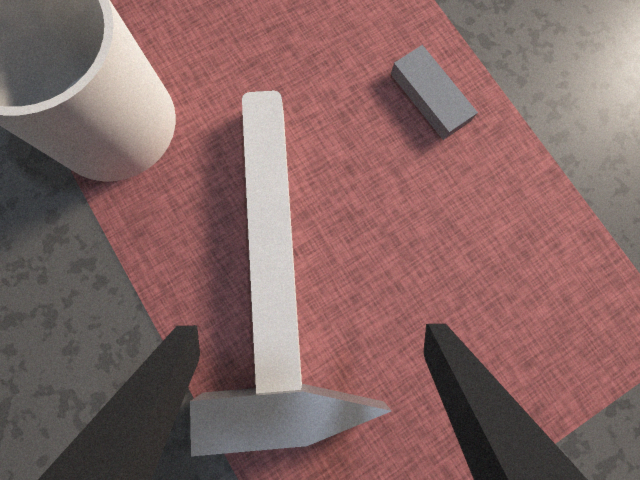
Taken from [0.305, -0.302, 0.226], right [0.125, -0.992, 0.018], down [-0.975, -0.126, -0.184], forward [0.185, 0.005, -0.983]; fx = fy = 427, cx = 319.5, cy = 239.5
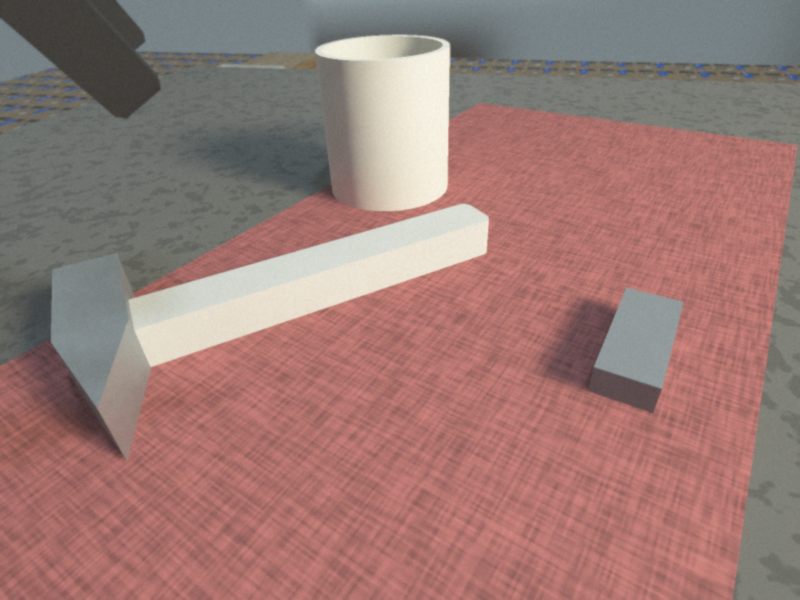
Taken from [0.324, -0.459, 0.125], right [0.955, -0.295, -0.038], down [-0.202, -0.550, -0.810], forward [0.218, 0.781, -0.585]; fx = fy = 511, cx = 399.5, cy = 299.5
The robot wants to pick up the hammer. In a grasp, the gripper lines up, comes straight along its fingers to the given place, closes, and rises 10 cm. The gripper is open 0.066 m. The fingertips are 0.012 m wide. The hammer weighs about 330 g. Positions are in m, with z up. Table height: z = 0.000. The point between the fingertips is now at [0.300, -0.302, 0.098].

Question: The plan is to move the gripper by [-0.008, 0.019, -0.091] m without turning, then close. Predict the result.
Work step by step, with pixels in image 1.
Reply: Open fingertips: [204, 342] and [337, 341]
Their height above the table: 0.008 m
Way in: clear.
The fingers overlap it by 0.015 m from their tips.
Width at the pads: 0.022 m
Once gripped, the pads press on it about 5° from head-on.
Weight: about 330 g
Center of mass: [274, 396]
The pads can hold that.
Answer: It's held firmly, and lifts cleanly.

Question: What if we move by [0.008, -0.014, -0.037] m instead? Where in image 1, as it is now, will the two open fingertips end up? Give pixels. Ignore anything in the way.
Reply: [263, 319] and [436, 318]

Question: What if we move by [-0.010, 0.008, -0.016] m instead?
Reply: [182, 367] and [385, 365]

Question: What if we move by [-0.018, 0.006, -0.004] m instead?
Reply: [170, 400] and [396, 398]

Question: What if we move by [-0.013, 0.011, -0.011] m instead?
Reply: [163, 375] and [376, 373]

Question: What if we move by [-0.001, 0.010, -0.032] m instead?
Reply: [193, 334] and [374, 333]

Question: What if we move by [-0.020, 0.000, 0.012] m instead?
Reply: [171, 423] and [430, 421]

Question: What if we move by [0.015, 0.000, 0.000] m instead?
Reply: [207, 288] and [428, 287]

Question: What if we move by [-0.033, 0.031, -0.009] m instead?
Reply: [85, 436] and [307, 434]
